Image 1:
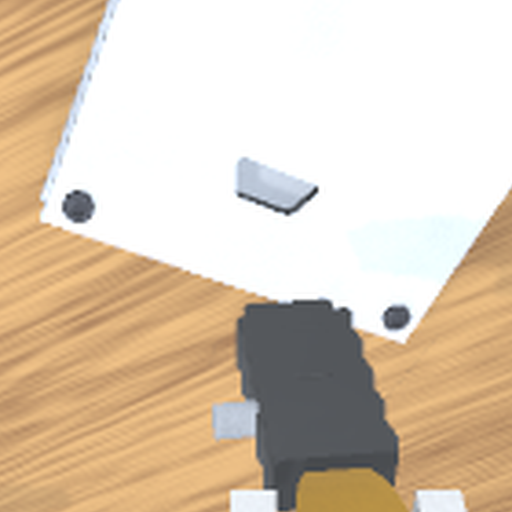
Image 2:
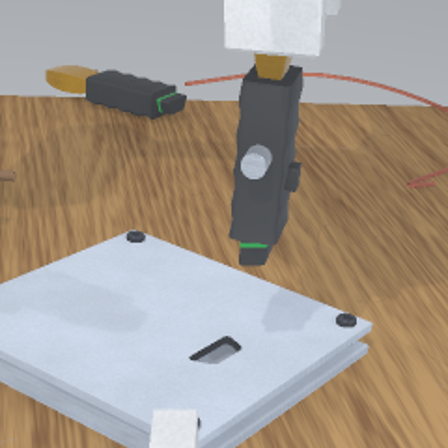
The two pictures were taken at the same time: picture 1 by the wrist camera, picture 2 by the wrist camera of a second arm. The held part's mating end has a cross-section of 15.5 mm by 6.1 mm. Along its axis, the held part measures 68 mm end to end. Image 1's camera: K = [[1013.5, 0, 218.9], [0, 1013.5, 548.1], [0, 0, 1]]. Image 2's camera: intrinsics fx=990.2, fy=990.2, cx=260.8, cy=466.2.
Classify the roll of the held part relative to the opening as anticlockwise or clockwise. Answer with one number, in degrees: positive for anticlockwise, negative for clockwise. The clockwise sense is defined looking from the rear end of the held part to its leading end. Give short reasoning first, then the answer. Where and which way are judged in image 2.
Across its leading end, its midline runs from (245, 253) to (268, 257)
Matched to the opening, that would run from (247, 251) to (266, 258)
So it's rolled about 25° anticlockwise
Final answer: 25
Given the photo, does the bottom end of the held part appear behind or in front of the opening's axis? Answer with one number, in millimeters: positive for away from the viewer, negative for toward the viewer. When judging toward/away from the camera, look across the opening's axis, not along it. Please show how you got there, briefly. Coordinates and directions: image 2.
Image 2: leading end at (256, 255), opening at (218, 351)
Image 1: leading end at (286, 315), opening at (271, 189)
Let g be the gap along the axis, d the offset away from image 2's camera, and s the offset to the right in image 2
s ≈ 7.6 mm
In image 2 it looks 23.8 mm out along the axis: 0.87 g + 0.49 d - 0.01 s = 23.8
In image 1 it looks -3.9 mm across the axis (right is positive): 0.99 d - 0.14 s = -3.9
Solving: g = 29.1 mm, d = -2.9 mm
Final answer: -2.9
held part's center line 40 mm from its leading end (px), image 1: (331, 471)
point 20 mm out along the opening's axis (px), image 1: (289, 246)
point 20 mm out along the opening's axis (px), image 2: (223, 281)
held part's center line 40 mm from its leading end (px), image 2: (272, 84)
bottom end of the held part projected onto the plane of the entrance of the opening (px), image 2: (247, 359)
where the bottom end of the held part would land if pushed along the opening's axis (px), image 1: (262, 228)
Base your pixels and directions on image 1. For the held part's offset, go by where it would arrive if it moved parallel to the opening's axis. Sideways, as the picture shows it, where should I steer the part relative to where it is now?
Further right
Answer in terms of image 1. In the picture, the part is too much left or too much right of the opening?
Too much left
